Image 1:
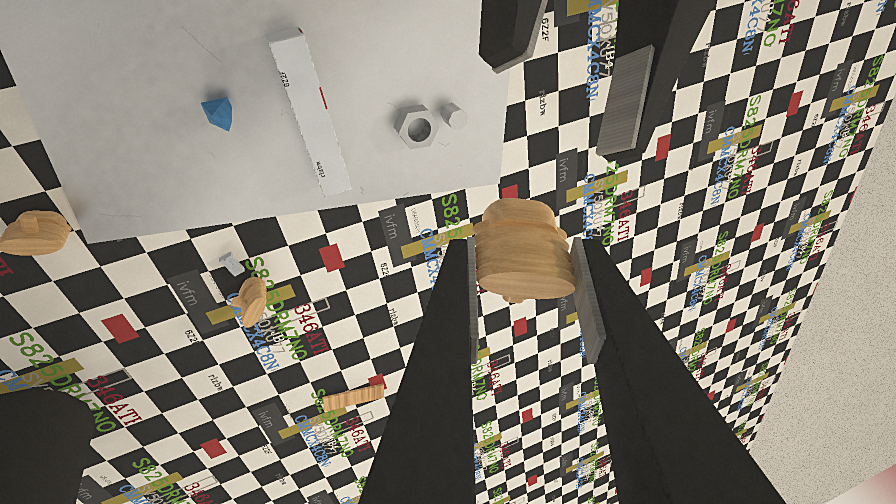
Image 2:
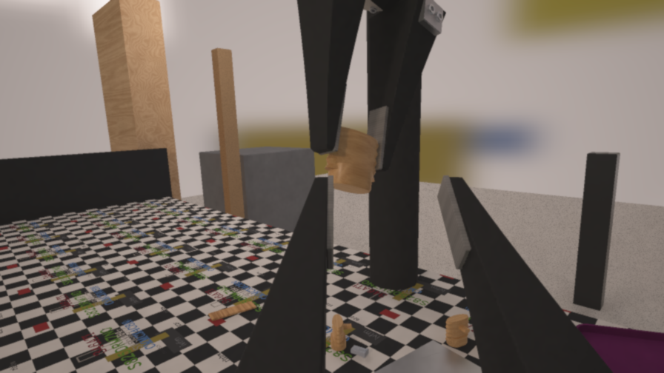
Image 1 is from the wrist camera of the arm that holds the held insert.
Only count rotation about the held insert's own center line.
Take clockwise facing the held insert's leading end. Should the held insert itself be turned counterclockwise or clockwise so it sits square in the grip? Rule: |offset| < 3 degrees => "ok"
Clockwise
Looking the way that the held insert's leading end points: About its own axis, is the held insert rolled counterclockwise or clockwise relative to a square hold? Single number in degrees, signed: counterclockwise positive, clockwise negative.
-8
